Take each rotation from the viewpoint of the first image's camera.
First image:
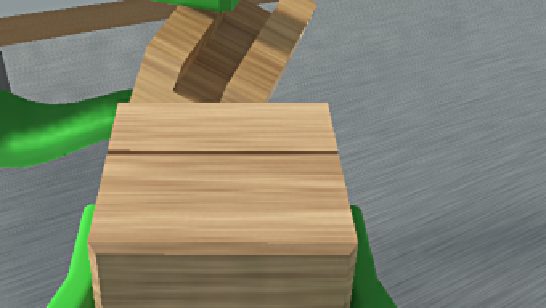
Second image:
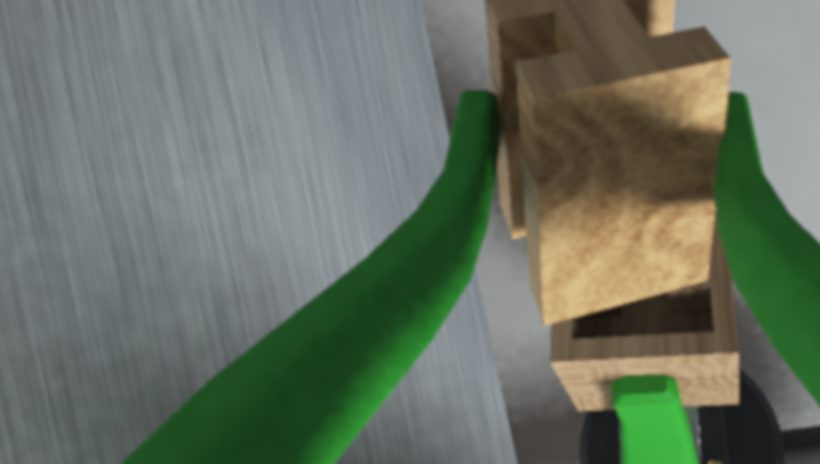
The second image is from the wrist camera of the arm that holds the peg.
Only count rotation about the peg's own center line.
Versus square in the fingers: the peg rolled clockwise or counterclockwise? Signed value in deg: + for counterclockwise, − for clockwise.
-20
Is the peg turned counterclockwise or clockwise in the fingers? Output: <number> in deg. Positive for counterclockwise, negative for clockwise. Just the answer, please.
-20
